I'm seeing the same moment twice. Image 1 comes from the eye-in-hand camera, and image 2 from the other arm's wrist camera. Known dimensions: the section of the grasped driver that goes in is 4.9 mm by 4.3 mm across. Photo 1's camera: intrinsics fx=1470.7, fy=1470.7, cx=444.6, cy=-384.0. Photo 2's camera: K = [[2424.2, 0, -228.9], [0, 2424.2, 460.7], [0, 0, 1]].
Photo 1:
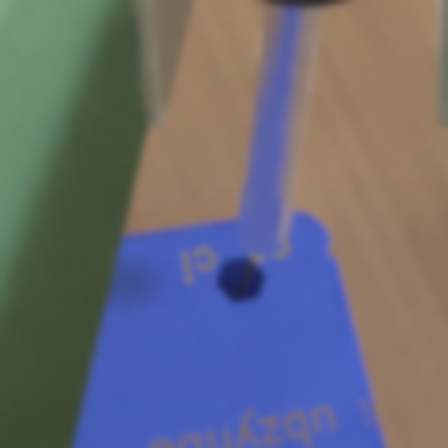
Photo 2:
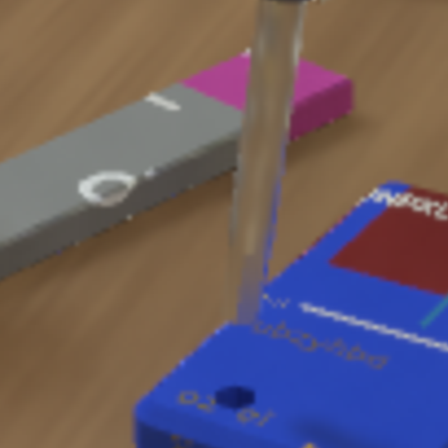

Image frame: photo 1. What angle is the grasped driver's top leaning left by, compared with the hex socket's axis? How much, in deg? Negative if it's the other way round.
6.0
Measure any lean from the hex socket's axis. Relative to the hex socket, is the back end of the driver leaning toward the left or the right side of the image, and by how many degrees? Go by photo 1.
Toward the left side, 6.0 degrees
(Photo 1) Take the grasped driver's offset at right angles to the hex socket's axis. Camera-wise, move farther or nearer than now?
Farther
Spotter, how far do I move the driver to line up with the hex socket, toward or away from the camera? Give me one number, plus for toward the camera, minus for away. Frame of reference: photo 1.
-0.9 mm
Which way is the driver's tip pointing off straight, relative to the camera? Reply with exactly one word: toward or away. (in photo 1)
away
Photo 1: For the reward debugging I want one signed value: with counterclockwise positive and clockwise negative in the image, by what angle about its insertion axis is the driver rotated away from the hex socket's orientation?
-13.6°
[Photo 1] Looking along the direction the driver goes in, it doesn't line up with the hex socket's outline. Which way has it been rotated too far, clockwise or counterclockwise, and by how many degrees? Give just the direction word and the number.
clockwise 13.6
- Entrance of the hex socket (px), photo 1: (240, 279)
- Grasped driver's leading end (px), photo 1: (263, 232)
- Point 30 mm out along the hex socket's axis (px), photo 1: (300, 102)
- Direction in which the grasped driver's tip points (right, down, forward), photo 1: [-0.14, 0.77, 0.62]
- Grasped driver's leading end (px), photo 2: (240, 315)
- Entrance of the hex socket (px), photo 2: (235, 397)
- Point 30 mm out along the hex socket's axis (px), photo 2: (235, 167)
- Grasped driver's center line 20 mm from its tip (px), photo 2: (260, 165)
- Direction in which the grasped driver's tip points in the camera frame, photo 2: [0.01, 0.77, 0.63]
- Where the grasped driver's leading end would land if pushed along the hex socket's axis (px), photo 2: (240, 392)
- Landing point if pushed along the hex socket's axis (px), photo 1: (243, 289)
